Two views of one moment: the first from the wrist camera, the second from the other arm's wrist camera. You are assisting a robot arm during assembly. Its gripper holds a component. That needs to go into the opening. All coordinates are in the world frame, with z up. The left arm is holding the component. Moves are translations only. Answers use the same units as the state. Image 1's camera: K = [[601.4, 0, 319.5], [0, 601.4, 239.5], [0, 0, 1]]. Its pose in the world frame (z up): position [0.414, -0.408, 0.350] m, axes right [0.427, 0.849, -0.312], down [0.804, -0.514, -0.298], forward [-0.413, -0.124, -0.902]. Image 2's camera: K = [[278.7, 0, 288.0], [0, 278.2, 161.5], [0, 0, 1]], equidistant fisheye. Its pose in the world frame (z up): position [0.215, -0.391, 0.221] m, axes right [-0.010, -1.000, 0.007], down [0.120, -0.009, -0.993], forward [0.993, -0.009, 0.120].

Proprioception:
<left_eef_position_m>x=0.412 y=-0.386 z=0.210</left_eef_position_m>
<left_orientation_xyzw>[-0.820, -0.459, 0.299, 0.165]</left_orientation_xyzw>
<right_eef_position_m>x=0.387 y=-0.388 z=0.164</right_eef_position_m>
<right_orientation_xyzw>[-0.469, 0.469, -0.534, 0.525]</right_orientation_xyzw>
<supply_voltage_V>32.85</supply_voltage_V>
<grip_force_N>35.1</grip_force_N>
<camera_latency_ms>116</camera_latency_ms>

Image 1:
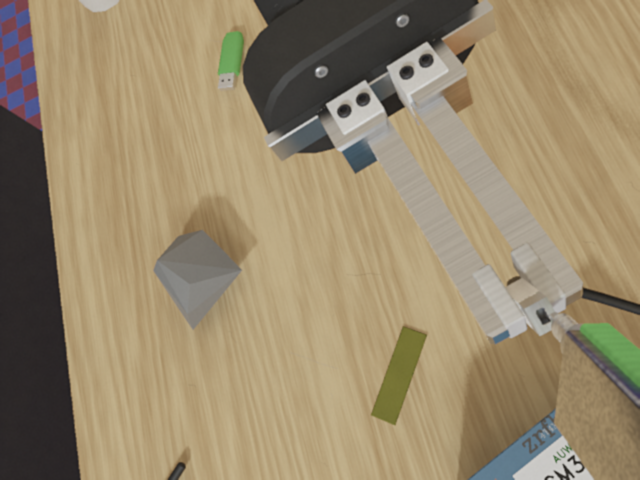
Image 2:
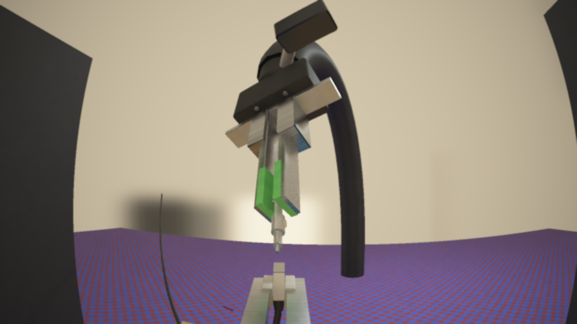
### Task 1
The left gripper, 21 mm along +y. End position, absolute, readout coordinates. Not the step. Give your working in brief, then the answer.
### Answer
Now at x=0.412 y=-0.386 z=0.210
Move by x=0.000 y=0.021 z=0.000
x: 0.412 + 0.000 = 0.412
y: -0.386 + 0.021 = -0.365
z: 0.210 + 0.000 = 0.210
So: x=0.412 y=-0.365 z=0.210
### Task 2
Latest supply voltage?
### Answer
32.85 V
